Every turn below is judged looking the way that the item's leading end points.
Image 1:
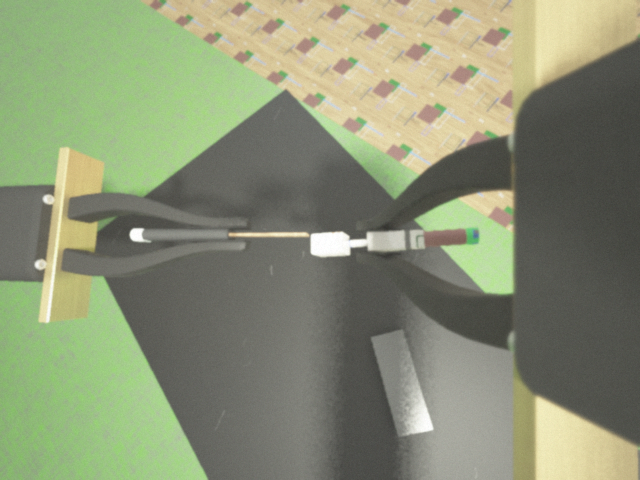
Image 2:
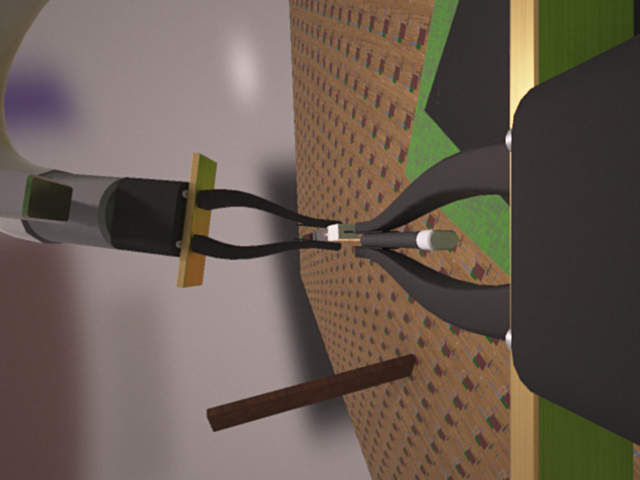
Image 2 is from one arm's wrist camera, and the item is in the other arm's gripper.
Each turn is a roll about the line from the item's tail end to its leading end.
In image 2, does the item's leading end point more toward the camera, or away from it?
toward
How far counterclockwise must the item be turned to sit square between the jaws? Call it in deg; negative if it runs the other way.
8
